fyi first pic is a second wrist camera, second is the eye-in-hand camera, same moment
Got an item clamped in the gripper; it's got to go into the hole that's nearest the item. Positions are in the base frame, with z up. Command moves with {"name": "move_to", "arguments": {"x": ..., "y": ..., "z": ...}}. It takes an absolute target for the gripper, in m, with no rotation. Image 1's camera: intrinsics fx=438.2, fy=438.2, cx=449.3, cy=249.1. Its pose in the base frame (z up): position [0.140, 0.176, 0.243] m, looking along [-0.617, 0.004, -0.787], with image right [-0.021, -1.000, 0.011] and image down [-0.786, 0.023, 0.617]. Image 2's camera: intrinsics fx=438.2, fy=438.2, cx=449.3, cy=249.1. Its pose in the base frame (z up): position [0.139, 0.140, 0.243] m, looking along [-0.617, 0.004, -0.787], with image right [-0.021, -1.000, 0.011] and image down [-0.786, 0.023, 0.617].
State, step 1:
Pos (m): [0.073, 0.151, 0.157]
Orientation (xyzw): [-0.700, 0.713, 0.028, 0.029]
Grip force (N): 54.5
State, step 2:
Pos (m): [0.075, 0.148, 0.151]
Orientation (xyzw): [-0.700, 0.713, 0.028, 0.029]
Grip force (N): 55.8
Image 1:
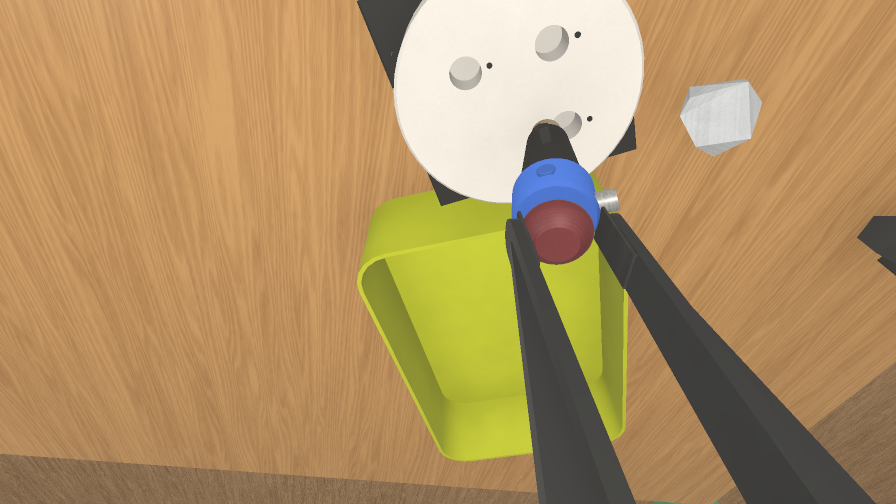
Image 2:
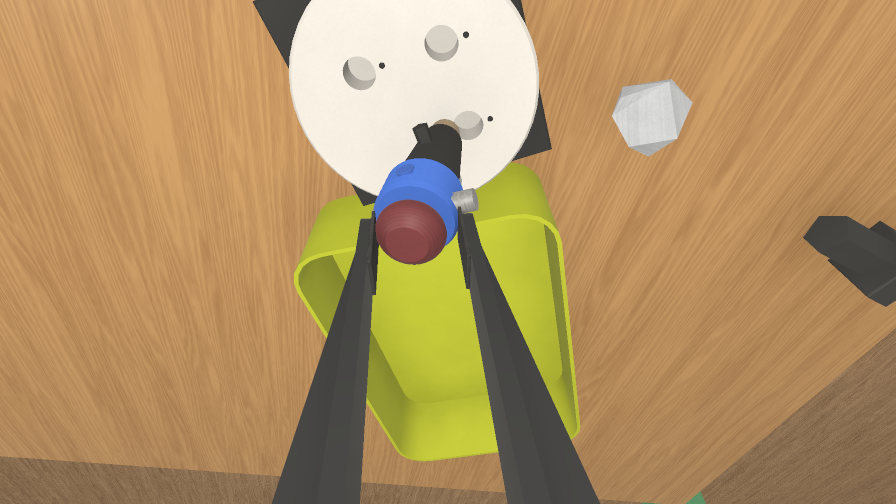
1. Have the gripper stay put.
{"name": "move_to", "arguments": {"x": 0.075, "y": 0.148, "z": 0.151}}

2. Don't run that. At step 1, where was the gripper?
[0.073, 0.151, 0.157]
